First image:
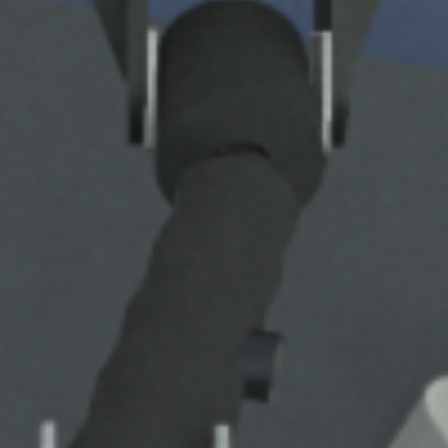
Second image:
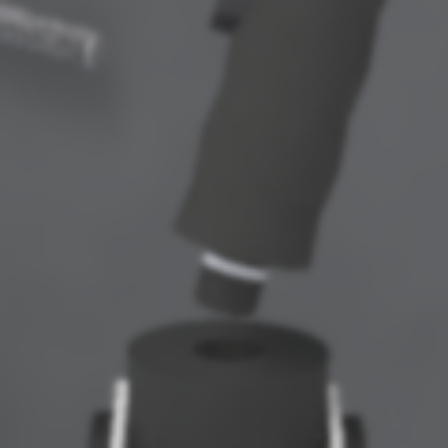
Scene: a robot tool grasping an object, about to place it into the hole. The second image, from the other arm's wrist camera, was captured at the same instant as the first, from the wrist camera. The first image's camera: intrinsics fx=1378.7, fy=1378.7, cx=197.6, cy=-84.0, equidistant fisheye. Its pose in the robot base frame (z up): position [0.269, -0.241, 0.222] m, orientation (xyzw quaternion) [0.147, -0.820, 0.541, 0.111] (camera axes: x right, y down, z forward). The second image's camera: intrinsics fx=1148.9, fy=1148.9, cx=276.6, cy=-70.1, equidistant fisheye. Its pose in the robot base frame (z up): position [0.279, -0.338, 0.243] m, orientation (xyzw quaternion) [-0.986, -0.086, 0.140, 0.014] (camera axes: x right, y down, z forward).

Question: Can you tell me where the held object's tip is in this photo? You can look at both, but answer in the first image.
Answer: [249, 172]

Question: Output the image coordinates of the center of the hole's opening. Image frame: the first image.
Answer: [240, 165]

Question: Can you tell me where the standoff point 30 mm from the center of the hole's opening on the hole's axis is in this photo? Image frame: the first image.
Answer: [256, 331]

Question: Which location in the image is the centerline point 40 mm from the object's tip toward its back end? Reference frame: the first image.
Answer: [157, 428]

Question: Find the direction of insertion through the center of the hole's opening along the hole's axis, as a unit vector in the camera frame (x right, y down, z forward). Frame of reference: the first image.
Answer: [-0.03, -0.41, 0.91]

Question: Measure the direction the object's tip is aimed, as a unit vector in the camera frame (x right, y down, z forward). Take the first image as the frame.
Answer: [0.24, -0.46, 0.86]

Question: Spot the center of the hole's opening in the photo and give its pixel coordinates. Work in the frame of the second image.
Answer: [228, 349]

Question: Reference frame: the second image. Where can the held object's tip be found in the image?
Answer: [223, 307]

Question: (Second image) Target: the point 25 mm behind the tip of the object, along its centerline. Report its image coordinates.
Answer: [296, 65]

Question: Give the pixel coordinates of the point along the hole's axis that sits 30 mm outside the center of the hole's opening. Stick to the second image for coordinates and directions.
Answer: [233, 57]

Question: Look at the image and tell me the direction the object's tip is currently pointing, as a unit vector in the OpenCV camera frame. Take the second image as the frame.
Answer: [-0.28, 0.95, -0.11]

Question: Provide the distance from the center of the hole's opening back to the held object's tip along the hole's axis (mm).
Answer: 5.4 mm

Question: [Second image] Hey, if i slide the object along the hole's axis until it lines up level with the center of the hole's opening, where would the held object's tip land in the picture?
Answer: [222, 358]

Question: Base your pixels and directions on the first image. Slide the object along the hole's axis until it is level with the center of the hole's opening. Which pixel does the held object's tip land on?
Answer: [246, 146]

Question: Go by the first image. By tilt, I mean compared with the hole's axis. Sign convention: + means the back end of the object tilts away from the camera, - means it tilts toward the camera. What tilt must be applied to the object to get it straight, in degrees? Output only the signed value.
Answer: -2.3

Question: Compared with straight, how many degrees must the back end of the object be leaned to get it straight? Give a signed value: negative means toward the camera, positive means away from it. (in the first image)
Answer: -2.3°

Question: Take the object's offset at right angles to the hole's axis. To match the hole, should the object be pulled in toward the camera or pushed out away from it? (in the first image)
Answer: Pushed out

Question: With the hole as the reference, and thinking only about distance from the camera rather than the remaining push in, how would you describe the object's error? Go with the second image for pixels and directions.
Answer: Closer to the camera than the target

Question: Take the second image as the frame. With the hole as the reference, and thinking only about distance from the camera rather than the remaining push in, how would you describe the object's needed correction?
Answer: Further from the camera
